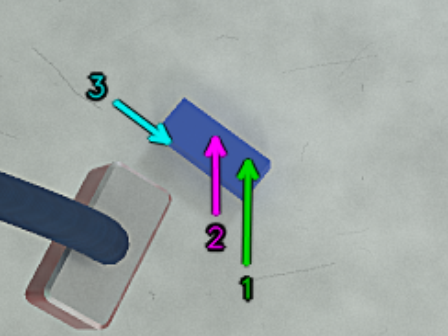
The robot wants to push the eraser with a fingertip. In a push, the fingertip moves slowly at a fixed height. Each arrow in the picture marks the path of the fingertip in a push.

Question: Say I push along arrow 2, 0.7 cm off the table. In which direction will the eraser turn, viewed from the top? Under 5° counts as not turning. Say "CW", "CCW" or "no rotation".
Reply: CCW
